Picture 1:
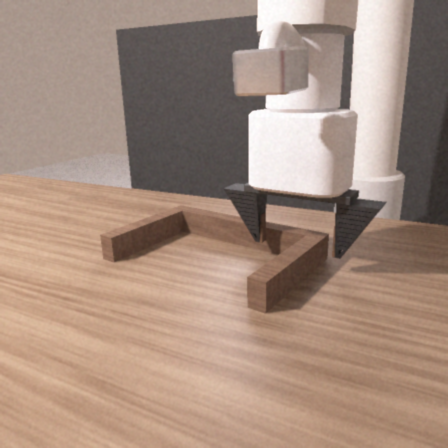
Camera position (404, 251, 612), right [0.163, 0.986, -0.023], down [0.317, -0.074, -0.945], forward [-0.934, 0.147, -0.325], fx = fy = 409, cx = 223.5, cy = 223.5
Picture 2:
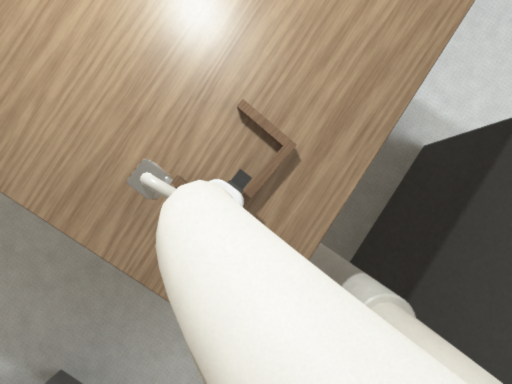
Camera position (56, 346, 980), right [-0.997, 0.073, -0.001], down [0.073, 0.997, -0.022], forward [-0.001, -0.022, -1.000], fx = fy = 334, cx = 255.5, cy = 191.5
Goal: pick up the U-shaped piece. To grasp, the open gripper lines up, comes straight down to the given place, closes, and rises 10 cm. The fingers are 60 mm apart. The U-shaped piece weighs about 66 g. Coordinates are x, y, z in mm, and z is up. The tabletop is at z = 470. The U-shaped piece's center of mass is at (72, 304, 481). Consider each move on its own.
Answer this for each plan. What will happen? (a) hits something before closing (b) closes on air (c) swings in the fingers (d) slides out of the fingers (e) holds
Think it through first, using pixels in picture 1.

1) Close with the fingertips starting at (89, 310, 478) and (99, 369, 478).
Open fingertips: (236, 250) and (307, 249)
Their height above the table: 8 mm
Way in: a finger hits the U-shaped piece at (309, 232).
Answer: a

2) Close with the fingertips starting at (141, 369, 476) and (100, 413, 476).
Open fingertips: (326, 271) and (355, 246)
Their height above the table: 6 mm
Way in: clear.
Between the pads: nothing. They close 10 mm to the side of it.
Answer: b

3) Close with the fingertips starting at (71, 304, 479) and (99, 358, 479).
Open fingertips: (225, 242) and (293, 248)
Their height above the table: 9 mm
Way in: a finger hits the U-shaped piece at (296, 234).
Answer: a
